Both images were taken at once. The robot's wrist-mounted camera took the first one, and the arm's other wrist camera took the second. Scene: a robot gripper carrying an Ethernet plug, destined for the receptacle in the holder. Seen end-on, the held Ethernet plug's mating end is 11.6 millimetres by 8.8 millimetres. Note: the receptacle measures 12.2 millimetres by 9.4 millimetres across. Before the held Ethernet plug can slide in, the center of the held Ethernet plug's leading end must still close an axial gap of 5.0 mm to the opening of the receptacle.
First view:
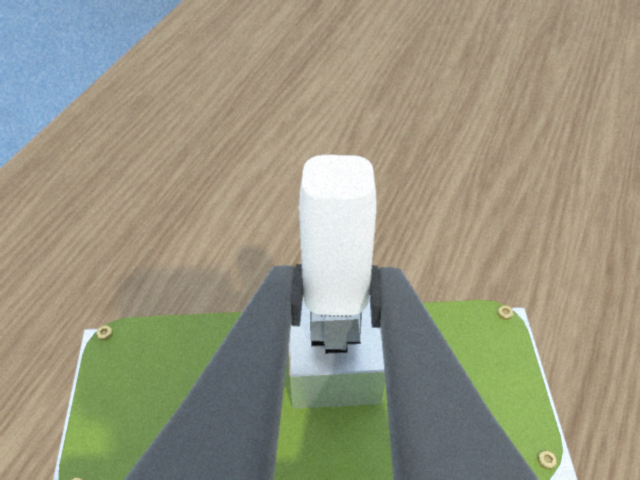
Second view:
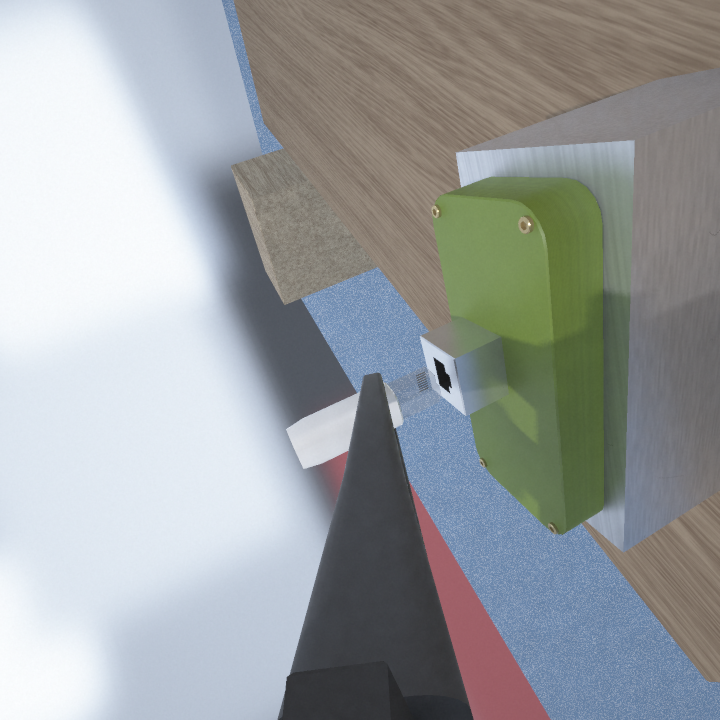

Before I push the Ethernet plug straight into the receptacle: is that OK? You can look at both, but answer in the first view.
No. Twist the Ethernet plug 5 deg counterclockwise, as seen from its rear end. Move the Ethernet plug 2.2 mm away from the camera. Then push it straight in.
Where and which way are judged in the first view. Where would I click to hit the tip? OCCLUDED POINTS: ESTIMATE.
(335, 329)
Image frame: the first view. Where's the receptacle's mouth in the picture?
(335, 332)
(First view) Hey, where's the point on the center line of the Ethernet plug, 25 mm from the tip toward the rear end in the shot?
(336, 264)
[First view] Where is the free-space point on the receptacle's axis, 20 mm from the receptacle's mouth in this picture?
(335, 285)
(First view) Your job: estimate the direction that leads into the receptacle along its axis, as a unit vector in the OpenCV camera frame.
[0.01, 0.64, 0.77]
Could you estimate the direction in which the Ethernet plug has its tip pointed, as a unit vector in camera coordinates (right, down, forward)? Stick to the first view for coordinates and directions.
[0.01, 0.65, 0.76]
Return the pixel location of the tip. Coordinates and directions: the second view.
(432, 383)
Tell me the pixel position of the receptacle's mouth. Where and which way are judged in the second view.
(441, 375)
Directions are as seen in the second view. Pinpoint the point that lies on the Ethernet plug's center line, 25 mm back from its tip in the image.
(366, 415)
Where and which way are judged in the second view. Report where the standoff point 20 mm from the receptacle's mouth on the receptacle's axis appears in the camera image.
(391, 399)
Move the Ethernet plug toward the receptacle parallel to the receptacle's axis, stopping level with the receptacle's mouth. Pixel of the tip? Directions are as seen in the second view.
(445, 377)
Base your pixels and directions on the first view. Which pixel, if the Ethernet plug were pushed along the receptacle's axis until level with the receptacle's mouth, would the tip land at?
(335, 340)
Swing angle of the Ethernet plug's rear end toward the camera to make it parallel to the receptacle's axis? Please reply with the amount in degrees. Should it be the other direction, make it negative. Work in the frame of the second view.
1
